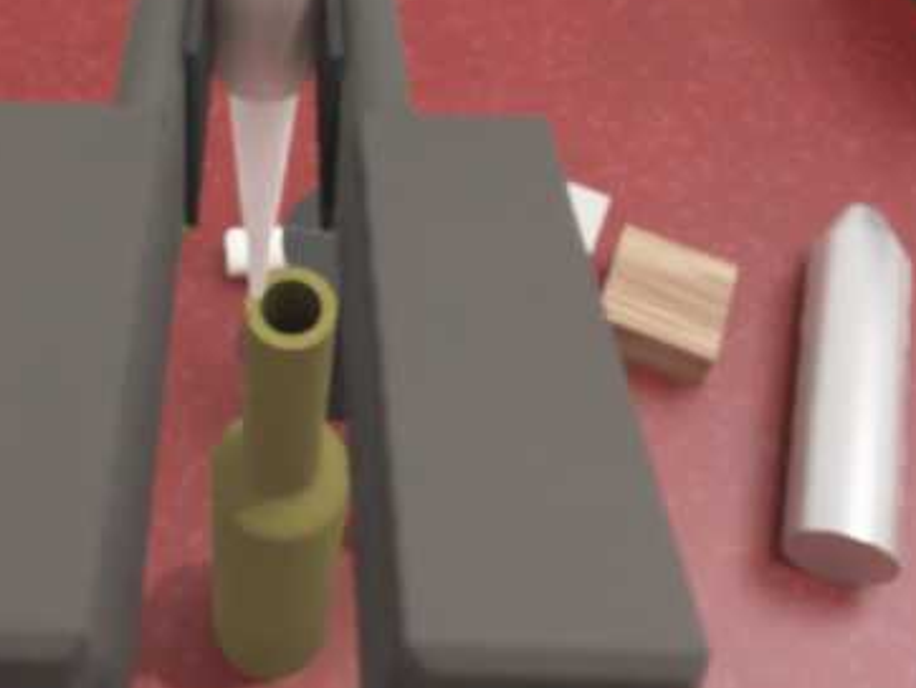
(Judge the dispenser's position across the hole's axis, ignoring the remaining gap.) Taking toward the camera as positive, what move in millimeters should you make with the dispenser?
-1.7 mm
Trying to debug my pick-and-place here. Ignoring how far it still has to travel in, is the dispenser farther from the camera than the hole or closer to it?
Closer
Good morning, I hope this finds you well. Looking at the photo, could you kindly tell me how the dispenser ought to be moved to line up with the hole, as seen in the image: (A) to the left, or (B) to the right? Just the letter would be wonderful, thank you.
B
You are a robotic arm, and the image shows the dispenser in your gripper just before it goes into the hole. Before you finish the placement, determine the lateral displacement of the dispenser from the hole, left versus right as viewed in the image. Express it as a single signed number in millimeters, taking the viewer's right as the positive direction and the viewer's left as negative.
-5.4 mm
